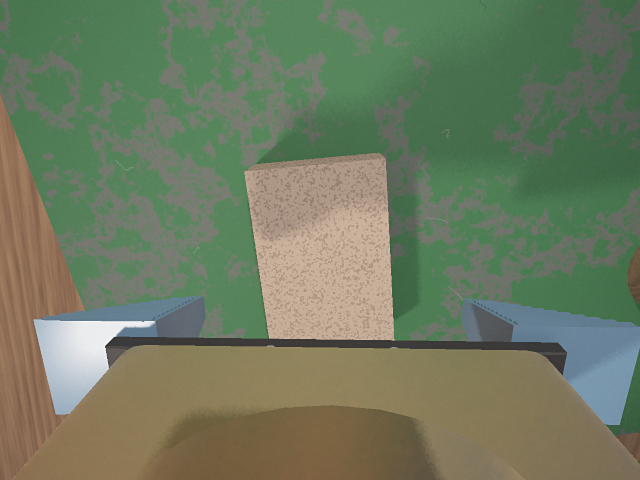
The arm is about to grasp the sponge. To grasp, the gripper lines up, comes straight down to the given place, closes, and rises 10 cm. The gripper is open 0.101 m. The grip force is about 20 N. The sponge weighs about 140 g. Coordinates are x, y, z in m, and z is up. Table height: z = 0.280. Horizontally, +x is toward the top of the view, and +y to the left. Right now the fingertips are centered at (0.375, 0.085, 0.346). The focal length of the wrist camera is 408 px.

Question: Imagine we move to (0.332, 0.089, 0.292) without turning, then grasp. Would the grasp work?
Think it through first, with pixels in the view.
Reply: Open fingertips: (233, 333) and (416, 336)
Their height above the table: 0.012 m
Way in: clear.
The fingers overlap it by 0.015 m from their tips.
Width at the pads: 0.063 m
Once gripped, the pads press on it head-on.
Weight: about 140 g
Center of mass: (324, 257), 0.047 m horizontally from the middle of where it's gripped
The pads can hold that.
Answer: Yes

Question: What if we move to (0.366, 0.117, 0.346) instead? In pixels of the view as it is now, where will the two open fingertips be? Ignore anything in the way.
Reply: (128, 325) and (378, 328)

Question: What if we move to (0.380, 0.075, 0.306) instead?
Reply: (248, 260) and (458, 262)

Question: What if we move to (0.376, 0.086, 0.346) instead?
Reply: (201, 304) and (457, 307)
